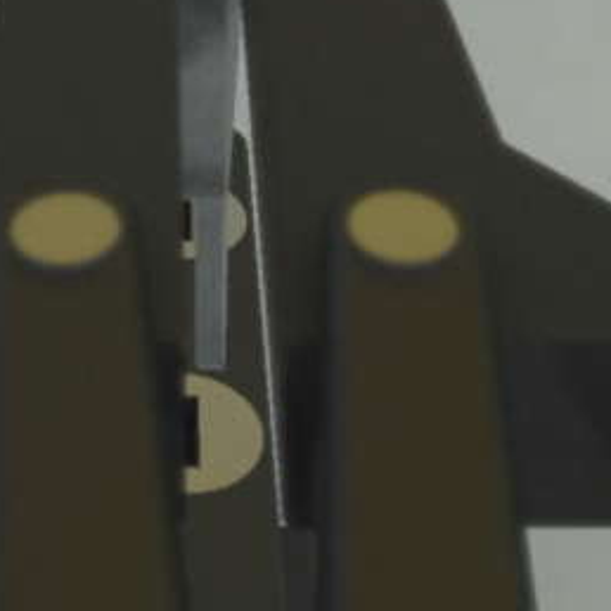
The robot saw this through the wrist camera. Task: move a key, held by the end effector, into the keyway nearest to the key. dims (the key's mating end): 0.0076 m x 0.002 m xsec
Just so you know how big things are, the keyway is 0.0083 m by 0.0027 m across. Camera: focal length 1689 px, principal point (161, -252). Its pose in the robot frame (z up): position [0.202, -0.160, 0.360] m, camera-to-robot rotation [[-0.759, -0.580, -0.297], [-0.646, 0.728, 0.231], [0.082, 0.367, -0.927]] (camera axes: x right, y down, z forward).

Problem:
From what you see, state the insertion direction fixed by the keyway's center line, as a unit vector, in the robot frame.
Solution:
[-0.58, 0.81, 0.00]

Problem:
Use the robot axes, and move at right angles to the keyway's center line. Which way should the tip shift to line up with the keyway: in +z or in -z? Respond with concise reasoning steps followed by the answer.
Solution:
Move right ≈ -1.6 mm, along [-0.80, -0.57, 0.18]
Move away from the camera ≈ 8.4 mm, along [-0.15, -0.11, -0.98]
z: -1.6 × 0.18 + 8.4 × -0.98 = -8.5 mm
Final answer: -z

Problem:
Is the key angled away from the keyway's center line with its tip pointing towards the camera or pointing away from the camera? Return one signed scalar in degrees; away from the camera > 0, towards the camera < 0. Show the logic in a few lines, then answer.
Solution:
If it were straight, the key would be seen about 49° from end-on
It's seen about 47° from end-on
Its rear end leans 49 - 47 = 2° towards the camera, so its tip points away from the camera
Final answer: 2

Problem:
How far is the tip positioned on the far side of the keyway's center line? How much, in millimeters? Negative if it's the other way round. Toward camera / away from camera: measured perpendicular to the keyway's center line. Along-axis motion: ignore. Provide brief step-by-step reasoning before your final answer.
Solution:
Tip at (211, 358), keyway at (183, 430)
Gap along the axis ≈ 15.3 mm
Pushed straight in, it lands at (194, 510)
Its miss has a component of 77.6 px towards the camera
Scale that way ≈ 9.21 px/mm
Offset = 77.6 / 9.21 = 8.4 mm
Final answer: -8.4

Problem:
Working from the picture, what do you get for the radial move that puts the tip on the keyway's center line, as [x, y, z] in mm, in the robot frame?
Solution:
[0.0, 0.0, -8.6]

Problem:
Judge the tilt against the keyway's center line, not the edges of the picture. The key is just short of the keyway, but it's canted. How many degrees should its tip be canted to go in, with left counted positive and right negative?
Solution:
+5°

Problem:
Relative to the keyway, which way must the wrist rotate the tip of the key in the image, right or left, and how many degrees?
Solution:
Left, 5 degrees

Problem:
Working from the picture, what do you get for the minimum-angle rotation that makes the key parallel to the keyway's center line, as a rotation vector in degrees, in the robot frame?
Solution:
[1, 0, -5]
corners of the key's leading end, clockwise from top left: (199, 347), (225, 349), (223, 370), (197, 368)
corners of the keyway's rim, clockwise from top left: (167, 394), (198, 396), (200, 469), (168, 467)
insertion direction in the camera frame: [-0.08, 0.93, 0.37]
